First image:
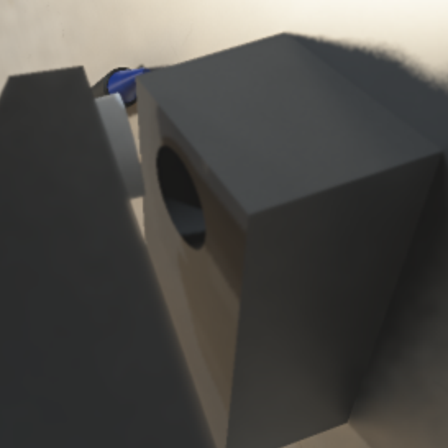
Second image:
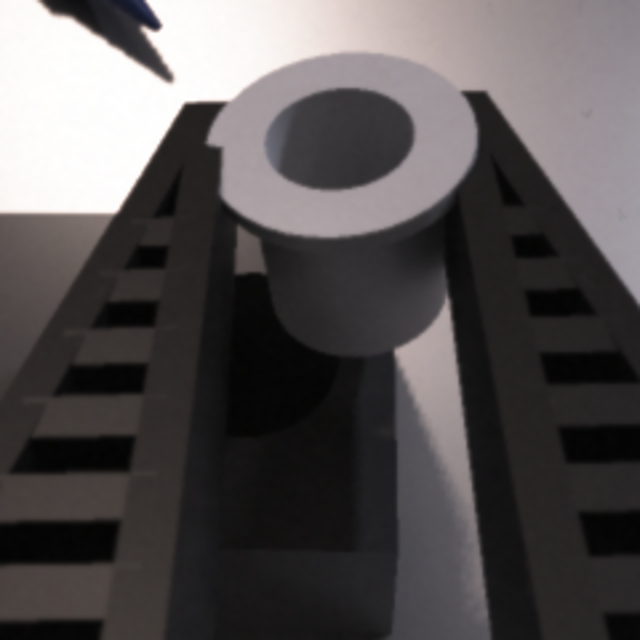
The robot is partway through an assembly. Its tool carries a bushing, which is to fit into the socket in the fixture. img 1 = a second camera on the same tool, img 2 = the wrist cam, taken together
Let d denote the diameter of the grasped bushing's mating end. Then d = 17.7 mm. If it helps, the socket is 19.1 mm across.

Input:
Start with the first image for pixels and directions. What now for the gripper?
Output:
Swing the bushing's tail end 4° down in the image and 11° closer to the camera, pivoting on its leading end. Shift the bushing 11.0 mm down in the image and 5.1 mm farther from the camera. Then push it straight in.
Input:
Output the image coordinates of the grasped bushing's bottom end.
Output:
x=130, y=144
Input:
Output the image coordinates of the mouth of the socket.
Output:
x=179, y=197
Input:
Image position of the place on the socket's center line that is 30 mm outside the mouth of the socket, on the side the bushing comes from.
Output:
x=15, y=250
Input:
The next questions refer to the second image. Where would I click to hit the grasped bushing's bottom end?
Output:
x=359, y=285
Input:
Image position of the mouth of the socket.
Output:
x=249, y=351
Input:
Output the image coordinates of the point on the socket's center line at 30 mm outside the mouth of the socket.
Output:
x=219, y=184
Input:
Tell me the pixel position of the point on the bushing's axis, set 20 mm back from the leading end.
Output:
x=339, y=138
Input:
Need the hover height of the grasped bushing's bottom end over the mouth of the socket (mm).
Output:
6.7 mm
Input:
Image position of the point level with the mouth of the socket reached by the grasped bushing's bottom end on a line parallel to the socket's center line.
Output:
x=359, y=317
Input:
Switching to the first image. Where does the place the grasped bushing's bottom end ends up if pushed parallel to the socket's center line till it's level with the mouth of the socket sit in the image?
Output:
x=167, y=133
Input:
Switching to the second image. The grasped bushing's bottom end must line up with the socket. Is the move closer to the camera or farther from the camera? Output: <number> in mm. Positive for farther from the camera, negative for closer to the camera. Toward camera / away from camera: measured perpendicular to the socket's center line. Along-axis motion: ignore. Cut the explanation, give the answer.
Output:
-2.8
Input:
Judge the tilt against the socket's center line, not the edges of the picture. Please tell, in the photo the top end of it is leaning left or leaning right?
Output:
left
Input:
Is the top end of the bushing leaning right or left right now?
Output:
Left
